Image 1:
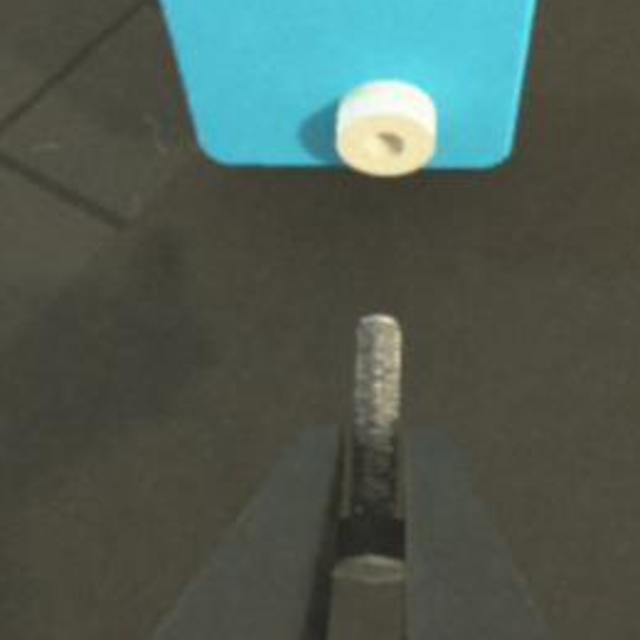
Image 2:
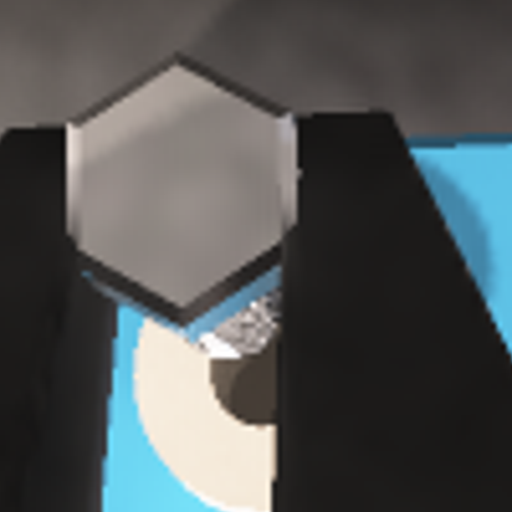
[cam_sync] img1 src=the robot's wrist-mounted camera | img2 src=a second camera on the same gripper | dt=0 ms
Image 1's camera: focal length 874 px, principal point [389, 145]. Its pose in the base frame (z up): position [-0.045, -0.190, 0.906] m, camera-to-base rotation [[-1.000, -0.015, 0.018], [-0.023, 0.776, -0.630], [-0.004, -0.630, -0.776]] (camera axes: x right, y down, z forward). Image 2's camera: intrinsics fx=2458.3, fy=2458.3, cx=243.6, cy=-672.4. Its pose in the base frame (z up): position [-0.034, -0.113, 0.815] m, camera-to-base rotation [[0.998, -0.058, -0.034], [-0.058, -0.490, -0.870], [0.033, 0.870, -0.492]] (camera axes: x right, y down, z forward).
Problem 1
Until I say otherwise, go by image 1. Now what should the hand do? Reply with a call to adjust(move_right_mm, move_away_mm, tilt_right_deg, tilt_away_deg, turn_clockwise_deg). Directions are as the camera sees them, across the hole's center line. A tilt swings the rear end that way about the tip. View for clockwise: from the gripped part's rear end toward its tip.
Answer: adjust(0.0, 0.2, 0, 0, 0)
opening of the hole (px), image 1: [385, 145]
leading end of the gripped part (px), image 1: [379, 325]
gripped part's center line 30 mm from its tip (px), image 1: [371, 555]
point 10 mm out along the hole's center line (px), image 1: [383, 194]
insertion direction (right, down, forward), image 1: [0.02, -0.78, 0.63]
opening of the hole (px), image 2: [260, 370]
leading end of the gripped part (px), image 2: [228, 298]
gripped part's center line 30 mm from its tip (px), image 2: [182, 191]
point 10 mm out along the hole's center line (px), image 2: [251, 350]
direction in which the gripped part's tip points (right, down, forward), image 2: [0.06, 0.49, 0.87]
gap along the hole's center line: 32.7 mm
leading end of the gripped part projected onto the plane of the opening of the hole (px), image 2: [261, 374]
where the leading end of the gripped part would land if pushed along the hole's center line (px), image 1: [385, 144]
